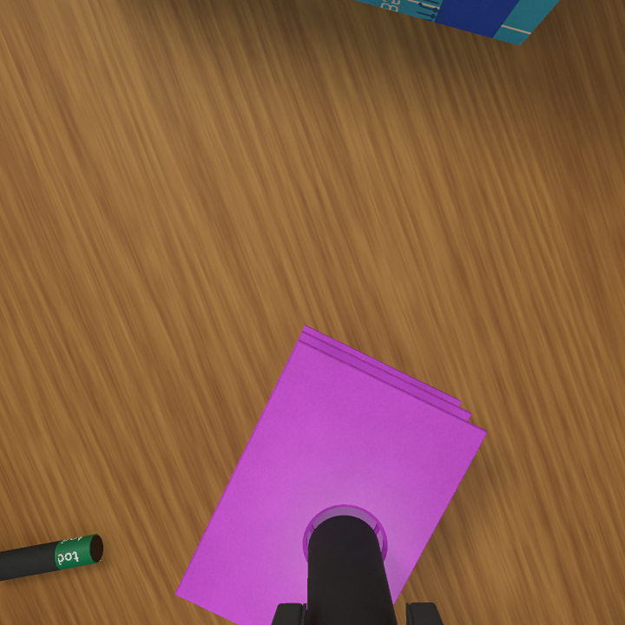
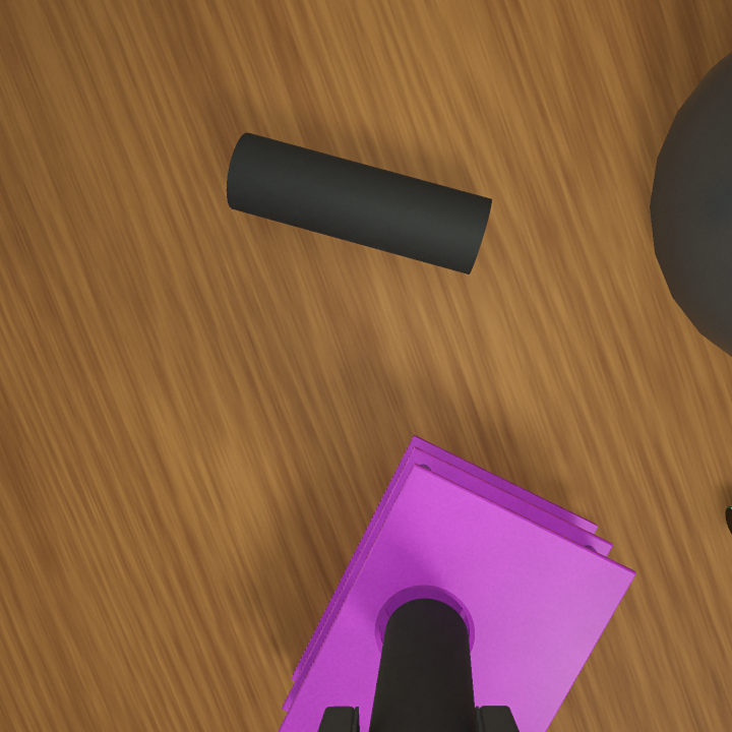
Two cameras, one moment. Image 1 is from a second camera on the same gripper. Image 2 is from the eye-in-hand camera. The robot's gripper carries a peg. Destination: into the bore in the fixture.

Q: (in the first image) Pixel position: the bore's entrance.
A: (345, 545)

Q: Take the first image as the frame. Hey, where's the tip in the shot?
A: (343, 549)

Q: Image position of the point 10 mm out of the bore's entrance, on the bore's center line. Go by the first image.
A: (345, 563)

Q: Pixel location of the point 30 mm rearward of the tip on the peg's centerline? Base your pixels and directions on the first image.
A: (350, 614)

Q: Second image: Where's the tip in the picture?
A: (426, 638)

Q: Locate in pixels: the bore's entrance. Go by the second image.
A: (424, 632)

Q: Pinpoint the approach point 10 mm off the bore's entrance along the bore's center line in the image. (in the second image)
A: (425, 653)

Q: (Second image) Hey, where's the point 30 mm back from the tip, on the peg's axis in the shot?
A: (423, 713)

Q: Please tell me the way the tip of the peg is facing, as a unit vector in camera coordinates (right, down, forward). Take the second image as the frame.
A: [0.11, -0.11, 0.99]

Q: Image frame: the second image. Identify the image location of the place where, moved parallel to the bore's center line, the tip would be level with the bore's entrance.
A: (426, 633)

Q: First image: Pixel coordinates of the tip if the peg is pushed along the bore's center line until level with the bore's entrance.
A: (343, 544)

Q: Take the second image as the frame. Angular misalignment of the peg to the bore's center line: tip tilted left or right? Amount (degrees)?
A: right, 2 degrees
